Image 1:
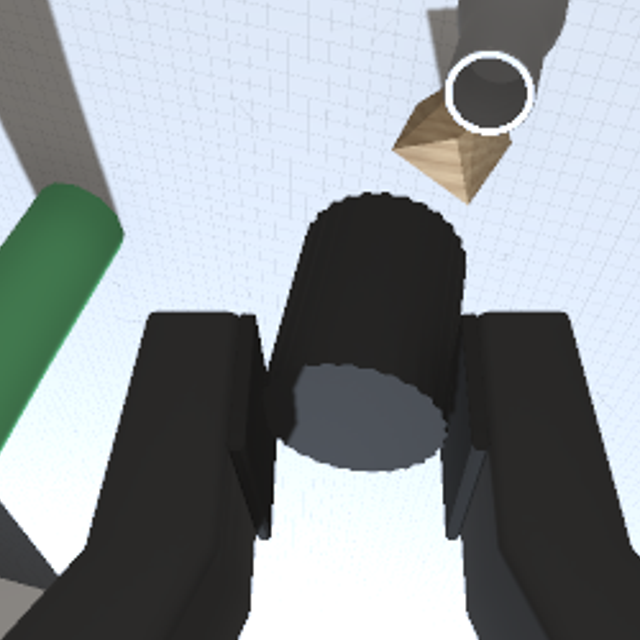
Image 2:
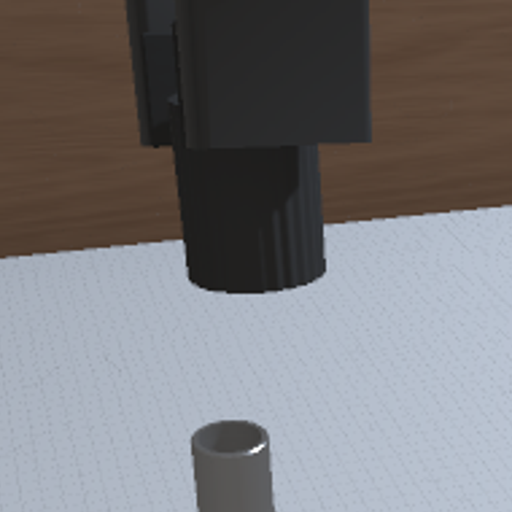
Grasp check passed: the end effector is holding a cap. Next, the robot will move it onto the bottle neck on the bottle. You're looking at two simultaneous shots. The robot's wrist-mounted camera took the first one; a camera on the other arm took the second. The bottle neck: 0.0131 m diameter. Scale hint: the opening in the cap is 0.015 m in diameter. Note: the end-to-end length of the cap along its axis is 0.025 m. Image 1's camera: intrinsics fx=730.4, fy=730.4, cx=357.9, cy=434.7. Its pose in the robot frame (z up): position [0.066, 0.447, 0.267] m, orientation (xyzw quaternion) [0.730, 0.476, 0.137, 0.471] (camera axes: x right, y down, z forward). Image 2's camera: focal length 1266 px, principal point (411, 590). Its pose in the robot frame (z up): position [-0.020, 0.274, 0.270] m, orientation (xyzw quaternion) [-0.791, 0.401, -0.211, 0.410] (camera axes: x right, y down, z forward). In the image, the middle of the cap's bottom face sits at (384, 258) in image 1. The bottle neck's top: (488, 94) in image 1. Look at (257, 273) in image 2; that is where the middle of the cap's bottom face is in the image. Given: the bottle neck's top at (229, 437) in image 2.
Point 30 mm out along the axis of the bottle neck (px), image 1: (450, 238)
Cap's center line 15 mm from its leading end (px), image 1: (366, 350)
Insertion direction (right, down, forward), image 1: [0.25, -0.82, 0.52]
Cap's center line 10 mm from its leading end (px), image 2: (251, 205)
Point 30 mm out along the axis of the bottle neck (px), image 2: (214, 264)
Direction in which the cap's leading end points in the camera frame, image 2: [0.03, 0.86, 0.50]
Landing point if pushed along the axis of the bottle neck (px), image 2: (269, 453)
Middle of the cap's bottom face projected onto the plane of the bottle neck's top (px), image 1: (432, 115)

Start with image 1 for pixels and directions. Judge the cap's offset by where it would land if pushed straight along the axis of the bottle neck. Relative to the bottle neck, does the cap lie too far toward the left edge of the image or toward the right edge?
It lies too far toward the left edge.

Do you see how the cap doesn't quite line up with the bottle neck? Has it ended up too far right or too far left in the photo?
It's ended up too far left.

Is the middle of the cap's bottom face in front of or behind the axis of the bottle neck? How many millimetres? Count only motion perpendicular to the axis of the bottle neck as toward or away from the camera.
Behind, 5.7 mm

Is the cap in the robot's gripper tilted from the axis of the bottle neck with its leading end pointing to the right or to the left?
Left

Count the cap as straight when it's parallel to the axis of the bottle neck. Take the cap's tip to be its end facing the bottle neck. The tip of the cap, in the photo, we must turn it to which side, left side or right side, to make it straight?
right
